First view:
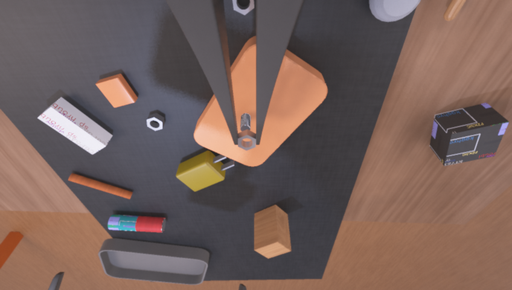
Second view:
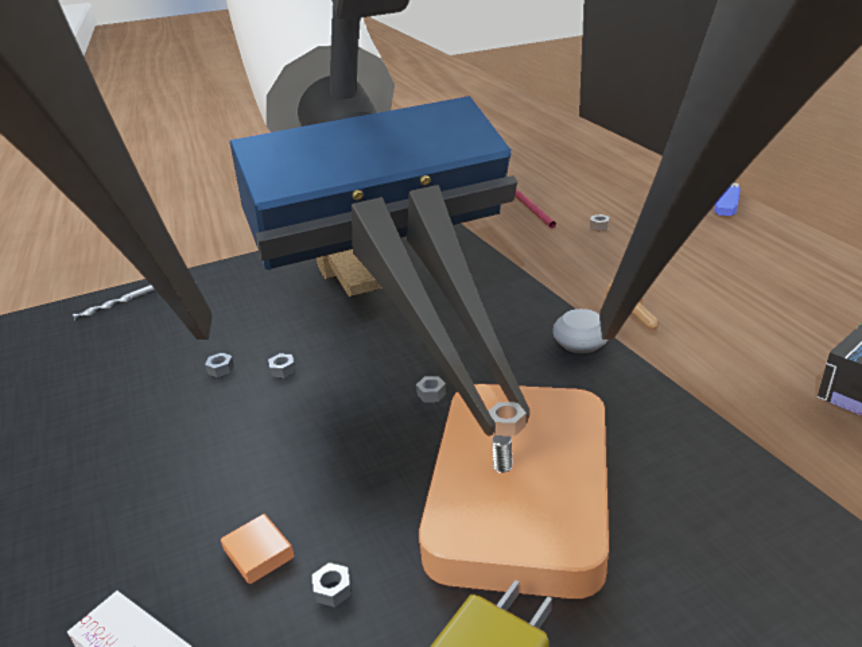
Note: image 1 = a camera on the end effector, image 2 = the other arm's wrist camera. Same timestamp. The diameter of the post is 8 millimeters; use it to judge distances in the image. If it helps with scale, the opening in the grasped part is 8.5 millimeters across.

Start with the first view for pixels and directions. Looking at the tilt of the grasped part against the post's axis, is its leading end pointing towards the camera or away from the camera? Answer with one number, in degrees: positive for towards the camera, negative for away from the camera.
-2
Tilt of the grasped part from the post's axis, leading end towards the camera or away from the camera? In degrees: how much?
2° away
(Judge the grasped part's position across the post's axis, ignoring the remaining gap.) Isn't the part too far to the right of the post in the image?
Yes
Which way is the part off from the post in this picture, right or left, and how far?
Right, 1.6 mm
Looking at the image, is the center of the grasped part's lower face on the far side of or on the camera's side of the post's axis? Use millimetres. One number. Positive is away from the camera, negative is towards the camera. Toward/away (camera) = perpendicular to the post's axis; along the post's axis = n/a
1.7
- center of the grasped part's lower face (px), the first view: (247,137)
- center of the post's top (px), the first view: (245,129)
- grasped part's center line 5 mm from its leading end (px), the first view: (246,141)
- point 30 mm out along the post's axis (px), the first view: (243,157)
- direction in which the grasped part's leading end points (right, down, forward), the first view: [0.00, -0.65, 0.76]
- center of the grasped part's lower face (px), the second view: (507,426)
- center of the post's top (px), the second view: (502,438)
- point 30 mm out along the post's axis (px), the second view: (500,377)
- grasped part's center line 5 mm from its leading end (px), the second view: (506,415)
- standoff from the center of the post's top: 7.2 mm
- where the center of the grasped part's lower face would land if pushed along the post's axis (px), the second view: (507,440)
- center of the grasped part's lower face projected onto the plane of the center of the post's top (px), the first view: (247,130)
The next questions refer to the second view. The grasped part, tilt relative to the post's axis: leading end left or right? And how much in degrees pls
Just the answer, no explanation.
1° right
